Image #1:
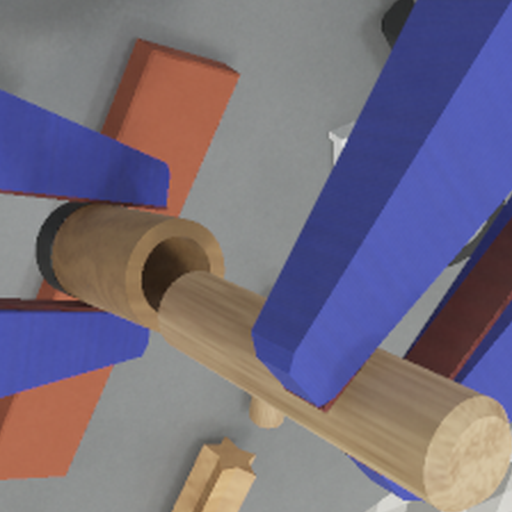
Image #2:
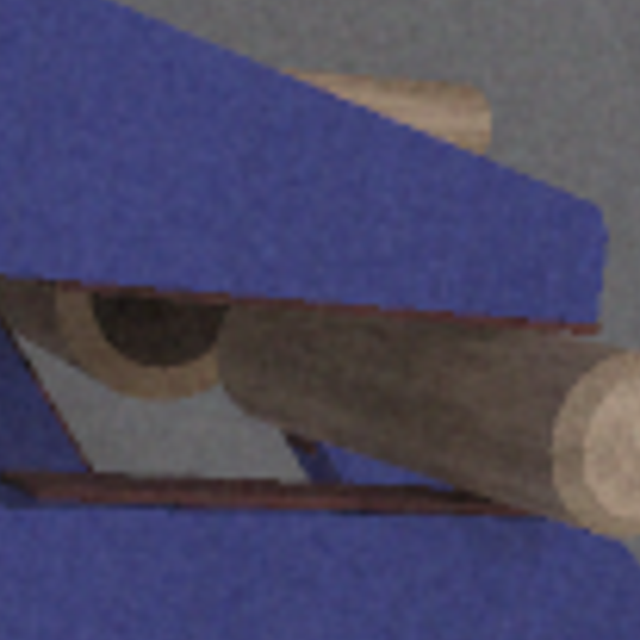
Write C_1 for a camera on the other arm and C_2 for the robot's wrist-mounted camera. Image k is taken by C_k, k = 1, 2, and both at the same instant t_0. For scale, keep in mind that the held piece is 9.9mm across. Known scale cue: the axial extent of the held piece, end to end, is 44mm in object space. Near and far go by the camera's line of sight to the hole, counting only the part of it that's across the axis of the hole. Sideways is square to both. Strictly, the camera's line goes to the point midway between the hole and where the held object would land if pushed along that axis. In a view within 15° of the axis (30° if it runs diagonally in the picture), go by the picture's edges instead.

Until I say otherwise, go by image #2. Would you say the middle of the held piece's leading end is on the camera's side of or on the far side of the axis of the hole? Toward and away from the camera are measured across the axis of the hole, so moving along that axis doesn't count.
far side
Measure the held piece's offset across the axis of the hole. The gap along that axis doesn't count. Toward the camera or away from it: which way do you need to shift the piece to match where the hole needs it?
Toward
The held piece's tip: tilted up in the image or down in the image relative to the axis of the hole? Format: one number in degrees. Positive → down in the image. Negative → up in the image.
4
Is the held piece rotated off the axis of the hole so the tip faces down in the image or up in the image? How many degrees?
down, 4°
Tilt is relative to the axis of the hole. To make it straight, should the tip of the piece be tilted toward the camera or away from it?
The tip should be tilted 3° away from the camera.
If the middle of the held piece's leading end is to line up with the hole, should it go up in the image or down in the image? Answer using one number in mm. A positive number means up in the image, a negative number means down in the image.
0.5
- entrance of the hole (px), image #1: (176, 276)
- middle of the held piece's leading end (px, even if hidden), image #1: (189, 308)
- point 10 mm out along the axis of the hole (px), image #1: (219, 289)
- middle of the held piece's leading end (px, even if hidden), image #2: (276, 348)
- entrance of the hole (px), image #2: (166, 291)
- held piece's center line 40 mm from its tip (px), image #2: (602, 437)
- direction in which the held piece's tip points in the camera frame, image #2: [-0.57, -0.11, 0.81]
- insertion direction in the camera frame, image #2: [-0.50, -0.15, 0.85]
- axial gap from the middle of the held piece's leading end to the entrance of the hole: 10.2 mm
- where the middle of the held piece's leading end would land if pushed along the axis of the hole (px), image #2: (224, 325)
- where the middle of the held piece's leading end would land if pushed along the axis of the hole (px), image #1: (146, 293)
